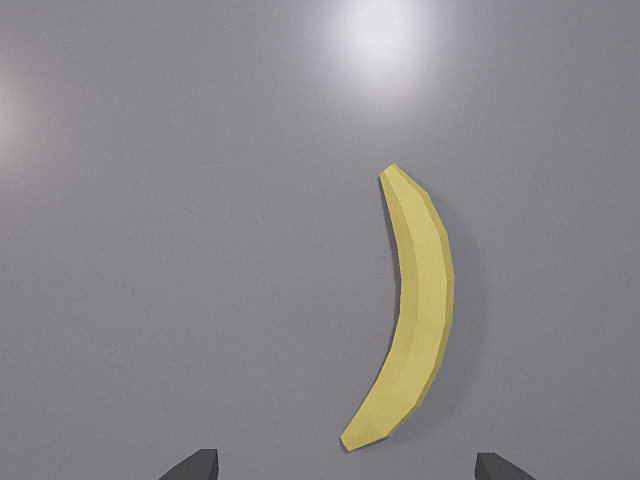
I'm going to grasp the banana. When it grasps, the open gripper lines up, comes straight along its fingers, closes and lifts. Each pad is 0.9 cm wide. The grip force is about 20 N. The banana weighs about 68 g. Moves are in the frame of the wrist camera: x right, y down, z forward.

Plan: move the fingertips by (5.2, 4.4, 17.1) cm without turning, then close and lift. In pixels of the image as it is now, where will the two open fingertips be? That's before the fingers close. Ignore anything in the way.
(358, 415) and (479, 417)

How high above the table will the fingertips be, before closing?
-1.4 cm

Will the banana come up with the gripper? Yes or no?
No

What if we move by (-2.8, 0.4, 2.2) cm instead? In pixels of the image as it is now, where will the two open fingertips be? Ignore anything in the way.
(145, 444) and (371, 447)

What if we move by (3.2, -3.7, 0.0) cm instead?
(331, 328) and (588, 332)

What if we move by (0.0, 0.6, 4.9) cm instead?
(242, 420) and (437, 422)

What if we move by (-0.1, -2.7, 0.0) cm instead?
(213, 363) and (471, 367)
